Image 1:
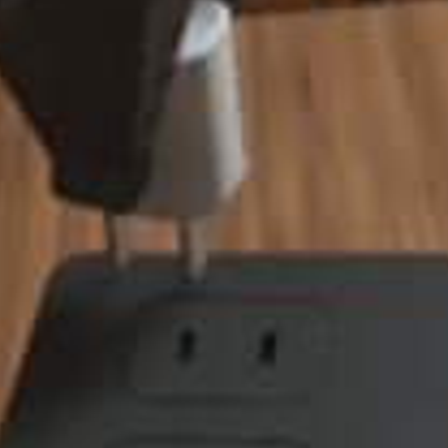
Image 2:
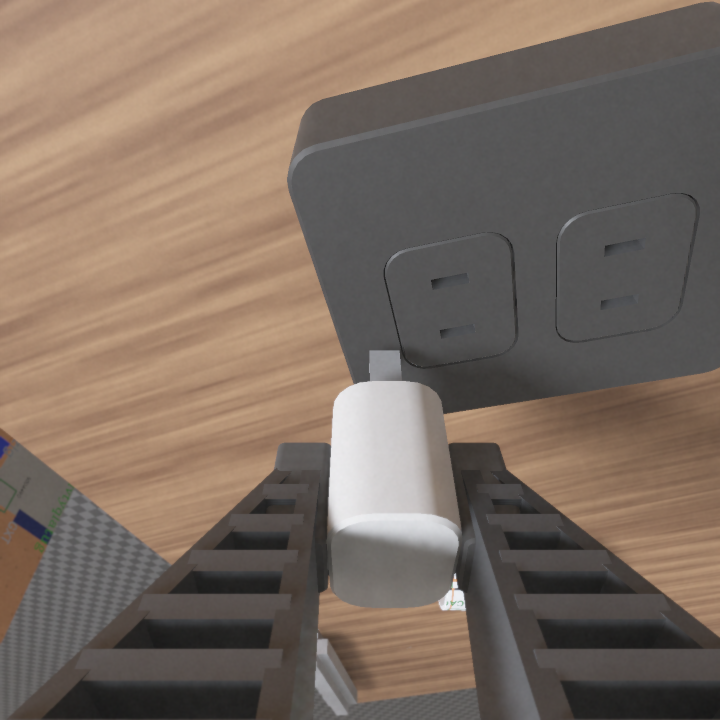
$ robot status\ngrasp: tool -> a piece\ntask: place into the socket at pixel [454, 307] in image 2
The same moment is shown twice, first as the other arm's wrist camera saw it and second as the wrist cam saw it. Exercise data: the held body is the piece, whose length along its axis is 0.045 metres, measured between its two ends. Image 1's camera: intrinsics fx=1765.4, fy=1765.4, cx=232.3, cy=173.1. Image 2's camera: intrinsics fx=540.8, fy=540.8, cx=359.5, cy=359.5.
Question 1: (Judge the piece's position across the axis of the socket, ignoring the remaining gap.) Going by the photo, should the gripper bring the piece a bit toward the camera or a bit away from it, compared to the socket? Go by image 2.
A bit toward the camera, 14 mm.
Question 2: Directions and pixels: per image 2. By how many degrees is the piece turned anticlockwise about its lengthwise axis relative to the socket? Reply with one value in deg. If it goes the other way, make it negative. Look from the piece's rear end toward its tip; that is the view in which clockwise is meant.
-13.3
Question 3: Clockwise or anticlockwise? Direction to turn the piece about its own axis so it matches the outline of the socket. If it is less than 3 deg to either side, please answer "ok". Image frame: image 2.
anticlockwise
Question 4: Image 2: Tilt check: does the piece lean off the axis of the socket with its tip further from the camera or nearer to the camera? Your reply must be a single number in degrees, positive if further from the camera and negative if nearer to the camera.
0.0
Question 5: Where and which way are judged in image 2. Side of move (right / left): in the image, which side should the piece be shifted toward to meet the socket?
Right
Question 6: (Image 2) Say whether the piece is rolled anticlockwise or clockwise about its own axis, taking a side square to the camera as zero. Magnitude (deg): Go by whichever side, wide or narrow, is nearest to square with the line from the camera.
clockwise, 3.7 deg
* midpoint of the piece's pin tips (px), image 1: [159, 265]
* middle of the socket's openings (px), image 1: [226, 347]
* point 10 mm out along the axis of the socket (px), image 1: [221, 295]
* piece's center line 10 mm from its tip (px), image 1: [152, 214]
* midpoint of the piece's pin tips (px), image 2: [383, 374]
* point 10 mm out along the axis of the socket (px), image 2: [460, 338]
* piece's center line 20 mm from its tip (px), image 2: [386, 445]
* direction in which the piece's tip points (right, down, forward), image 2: [0.00, -0.66, 0.75]
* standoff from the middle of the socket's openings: 0.002 m
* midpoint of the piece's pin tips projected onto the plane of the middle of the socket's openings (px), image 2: [383, 367]
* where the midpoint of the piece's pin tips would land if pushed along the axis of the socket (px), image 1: [161, 277]
